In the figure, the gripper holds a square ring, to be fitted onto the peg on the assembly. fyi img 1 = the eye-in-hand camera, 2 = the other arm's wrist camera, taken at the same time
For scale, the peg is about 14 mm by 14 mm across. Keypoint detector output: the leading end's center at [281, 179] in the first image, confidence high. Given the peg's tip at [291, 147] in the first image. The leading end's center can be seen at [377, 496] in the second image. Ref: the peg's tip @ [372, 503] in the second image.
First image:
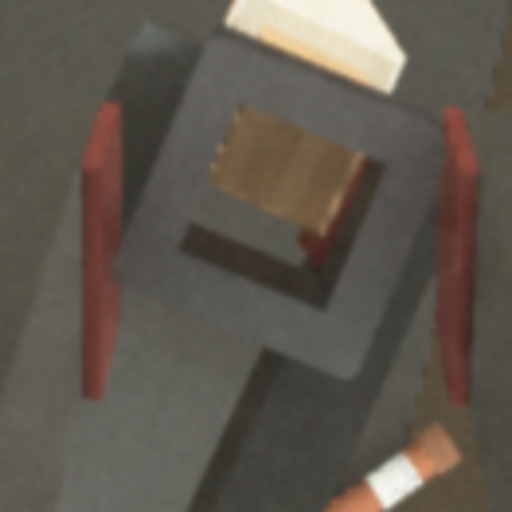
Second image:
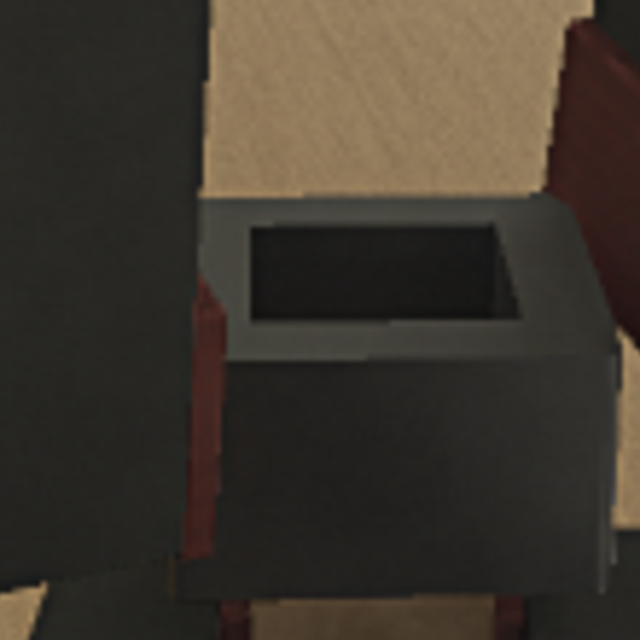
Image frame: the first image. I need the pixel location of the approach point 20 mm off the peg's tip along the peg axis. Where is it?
[292, 186]

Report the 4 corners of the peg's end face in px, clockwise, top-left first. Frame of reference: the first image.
[263, 65], [373, 119], [319, 228], [209, 175]

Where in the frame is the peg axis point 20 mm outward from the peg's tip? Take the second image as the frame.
[372, 192]

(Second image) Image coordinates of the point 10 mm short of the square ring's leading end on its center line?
[379, 339]

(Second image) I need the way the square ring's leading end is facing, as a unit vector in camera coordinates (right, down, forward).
[-0.01, 0.92, 0.38]

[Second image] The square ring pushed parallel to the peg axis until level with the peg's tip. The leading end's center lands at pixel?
[377, 528]

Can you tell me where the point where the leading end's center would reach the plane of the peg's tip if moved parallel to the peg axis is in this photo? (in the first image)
[281, 175]

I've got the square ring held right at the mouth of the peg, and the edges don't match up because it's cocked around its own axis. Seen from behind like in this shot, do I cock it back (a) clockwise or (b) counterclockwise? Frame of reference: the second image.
a

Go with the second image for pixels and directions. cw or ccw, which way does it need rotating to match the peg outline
cw

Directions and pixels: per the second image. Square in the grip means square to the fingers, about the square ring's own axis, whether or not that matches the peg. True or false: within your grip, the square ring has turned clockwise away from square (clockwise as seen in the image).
True

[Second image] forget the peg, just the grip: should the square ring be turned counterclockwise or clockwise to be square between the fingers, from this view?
counterclockwise

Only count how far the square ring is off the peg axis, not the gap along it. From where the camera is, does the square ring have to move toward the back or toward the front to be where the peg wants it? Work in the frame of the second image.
back

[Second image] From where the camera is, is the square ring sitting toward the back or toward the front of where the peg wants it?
front

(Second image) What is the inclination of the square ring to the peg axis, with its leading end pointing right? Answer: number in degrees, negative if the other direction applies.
0

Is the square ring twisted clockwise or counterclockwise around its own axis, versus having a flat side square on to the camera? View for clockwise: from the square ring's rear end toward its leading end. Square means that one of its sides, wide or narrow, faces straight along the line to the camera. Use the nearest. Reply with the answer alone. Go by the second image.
Counterclockwise

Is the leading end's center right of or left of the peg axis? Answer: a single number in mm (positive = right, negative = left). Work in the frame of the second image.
+0.3

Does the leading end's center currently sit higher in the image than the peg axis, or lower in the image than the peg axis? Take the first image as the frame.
Lower

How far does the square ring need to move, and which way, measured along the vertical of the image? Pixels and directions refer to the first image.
2.9 mm toward the top
